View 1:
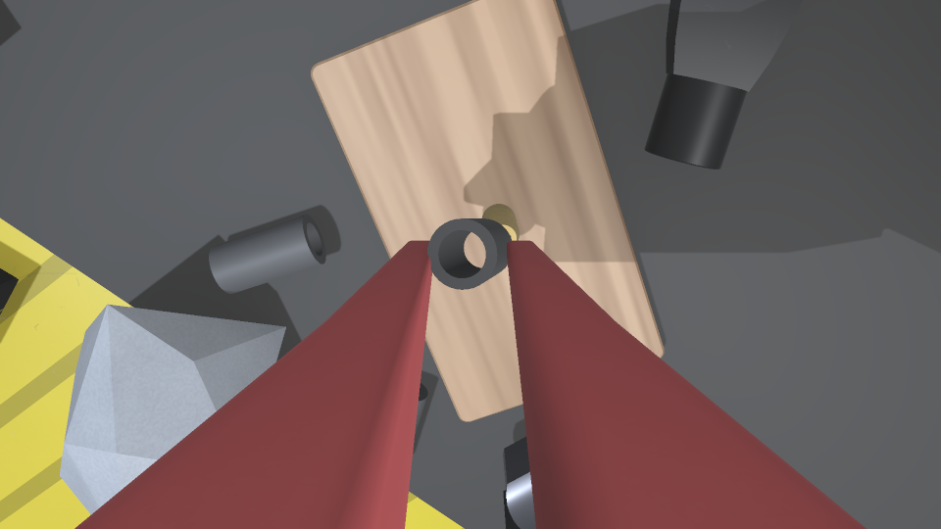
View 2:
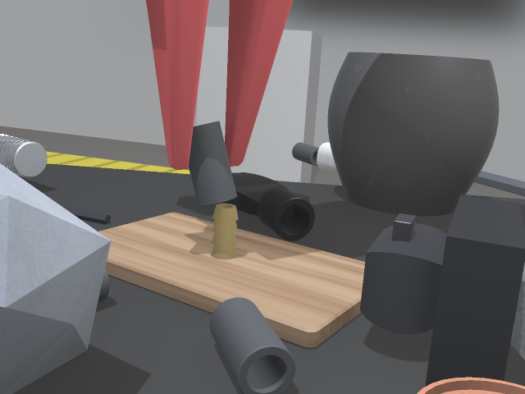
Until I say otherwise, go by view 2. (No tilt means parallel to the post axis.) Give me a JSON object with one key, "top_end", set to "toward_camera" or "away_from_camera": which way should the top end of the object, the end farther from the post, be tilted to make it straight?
{"top_end": "toward_camera"}
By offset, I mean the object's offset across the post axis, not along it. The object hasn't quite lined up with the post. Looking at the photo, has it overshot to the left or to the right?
It has overshot to the left.
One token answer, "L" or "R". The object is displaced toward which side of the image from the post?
L
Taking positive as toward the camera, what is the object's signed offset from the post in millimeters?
+3.8 mm
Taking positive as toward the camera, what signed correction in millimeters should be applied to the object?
-3.8 mm
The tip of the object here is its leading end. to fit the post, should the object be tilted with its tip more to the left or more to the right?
left
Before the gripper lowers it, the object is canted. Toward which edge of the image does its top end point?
Left
